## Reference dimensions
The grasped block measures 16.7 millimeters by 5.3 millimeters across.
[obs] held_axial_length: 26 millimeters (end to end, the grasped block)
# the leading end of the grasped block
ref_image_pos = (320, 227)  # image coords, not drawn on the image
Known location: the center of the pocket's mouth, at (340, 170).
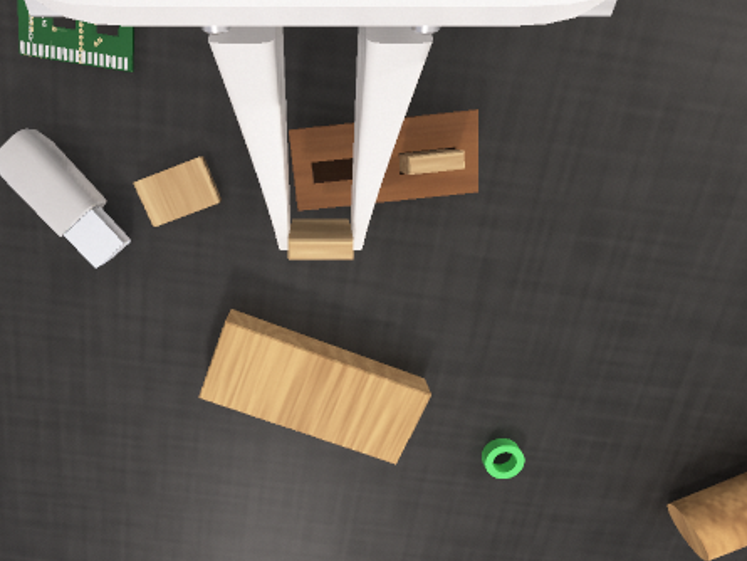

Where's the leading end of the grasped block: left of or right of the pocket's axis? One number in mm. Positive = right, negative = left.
-6.3
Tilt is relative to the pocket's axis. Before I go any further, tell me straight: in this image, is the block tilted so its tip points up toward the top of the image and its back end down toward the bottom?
Yes
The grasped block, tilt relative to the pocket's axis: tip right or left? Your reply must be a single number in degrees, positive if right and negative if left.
0
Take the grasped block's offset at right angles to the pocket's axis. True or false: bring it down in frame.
False
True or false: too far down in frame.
True
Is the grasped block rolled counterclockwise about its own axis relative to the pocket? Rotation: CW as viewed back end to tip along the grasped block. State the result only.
No
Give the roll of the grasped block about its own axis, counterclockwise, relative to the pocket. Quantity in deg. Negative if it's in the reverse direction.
-6
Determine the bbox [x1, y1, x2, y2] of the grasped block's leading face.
[294, 220, 346, 234]
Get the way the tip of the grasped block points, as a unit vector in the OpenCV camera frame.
[0.00, -0.38, 0.92]
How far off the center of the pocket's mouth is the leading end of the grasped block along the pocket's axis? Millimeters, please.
Unclear when looking along the axis: probably 8 to 27 mm. A side view would help.
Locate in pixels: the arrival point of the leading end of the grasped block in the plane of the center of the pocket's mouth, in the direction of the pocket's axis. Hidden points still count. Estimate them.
(320, 219)
